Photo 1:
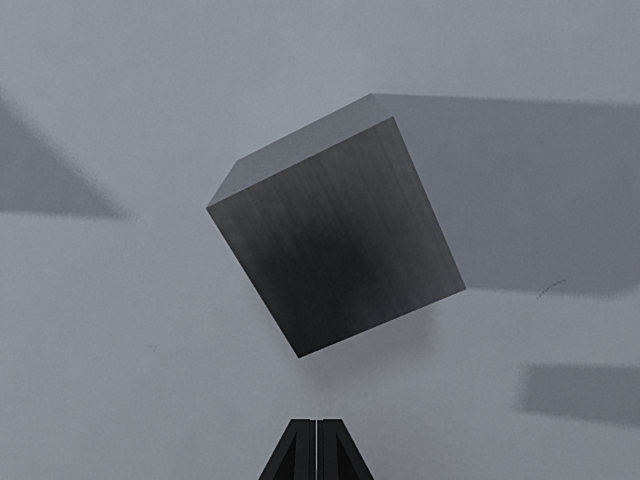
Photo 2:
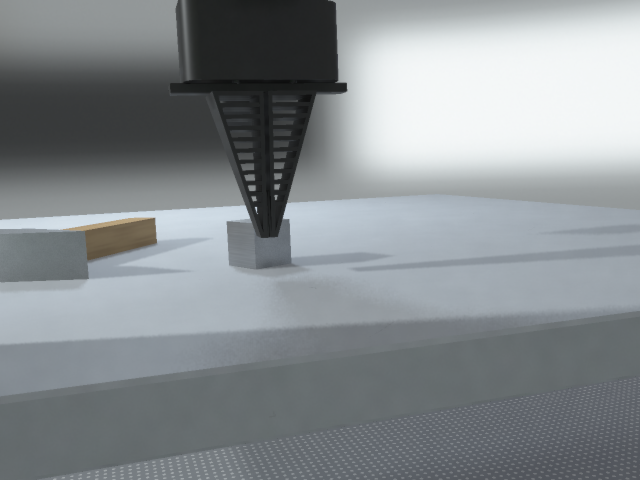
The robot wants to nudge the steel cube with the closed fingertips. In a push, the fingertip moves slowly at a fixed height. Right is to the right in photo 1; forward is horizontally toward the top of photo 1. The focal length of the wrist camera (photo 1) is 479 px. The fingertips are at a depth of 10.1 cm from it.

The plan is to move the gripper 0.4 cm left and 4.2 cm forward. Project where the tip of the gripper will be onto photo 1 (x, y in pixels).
(290, 265)

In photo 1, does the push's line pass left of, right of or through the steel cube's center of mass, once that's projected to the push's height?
Left of it

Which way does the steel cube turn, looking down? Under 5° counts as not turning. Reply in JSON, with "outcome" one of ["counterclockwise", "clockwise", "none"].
{"outcome": "clockwise"}
